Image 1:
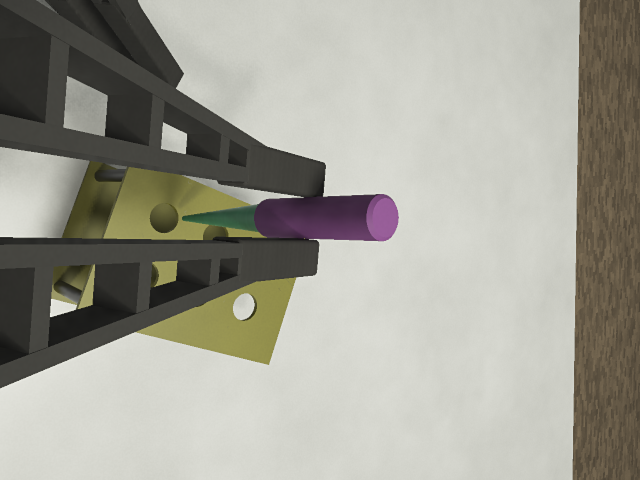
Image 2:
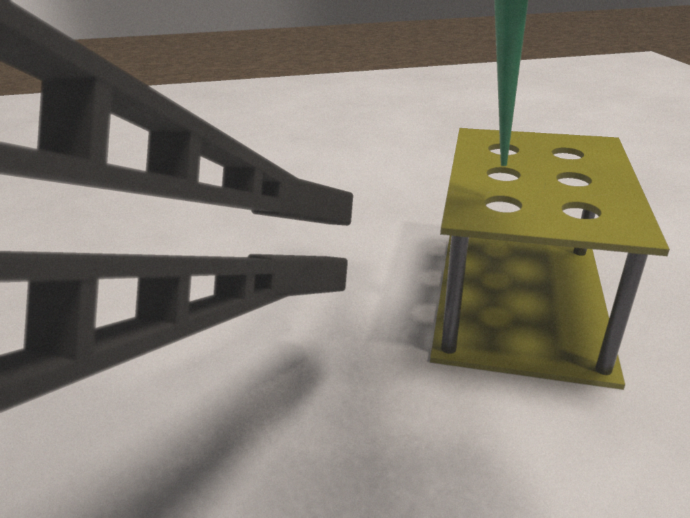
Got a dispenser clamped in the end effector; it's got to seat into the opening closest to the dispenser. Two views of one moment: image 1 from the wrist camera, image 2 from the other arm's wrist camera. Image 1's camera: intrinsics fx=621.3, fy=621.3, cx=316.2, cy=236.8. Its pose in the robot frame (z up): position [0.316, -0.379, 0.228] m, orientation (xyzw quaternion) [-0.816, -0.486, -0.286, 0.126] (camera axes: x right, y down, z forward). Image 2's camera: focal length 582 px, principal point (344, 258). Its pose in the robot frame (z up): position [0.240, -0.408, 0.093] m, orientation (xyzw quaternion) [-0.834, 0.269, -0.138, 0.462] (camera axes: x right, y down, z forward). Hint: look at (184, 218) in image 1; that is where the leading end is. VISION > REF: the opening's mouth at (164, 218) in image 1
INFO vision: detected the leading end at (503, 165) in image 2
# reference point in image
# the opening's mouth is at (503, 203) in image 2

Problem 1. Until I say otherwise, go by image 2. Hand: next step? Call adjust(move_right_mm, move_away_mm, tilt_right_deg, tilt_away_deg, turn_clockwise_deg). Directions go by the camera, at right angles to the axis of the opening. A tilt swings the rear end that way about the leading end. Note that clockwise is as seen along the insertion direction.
adjust(1.4, -2.2, 5, -4, 0)

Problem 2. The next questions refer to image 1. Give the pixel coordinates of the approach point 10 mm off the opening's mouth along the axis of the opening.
(175, 219)

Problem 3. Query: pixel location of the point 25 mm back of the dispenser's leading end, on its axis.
(223, 218)

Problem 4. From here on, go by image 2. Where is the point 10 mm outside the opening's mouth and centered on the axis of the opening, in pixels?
(507, 172)

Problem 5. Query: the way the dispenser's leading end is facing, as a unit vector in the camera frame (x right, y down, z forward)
[0.08, 0.89, 0.45]

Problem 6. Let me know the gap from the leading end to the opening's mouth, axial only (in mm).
11.2

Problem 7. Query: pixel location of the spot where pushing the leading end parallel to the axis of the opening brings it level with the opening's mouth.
(499, 199)

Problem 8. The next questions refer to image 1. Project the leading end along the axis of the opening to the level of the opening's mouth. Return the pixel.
(171, 216)
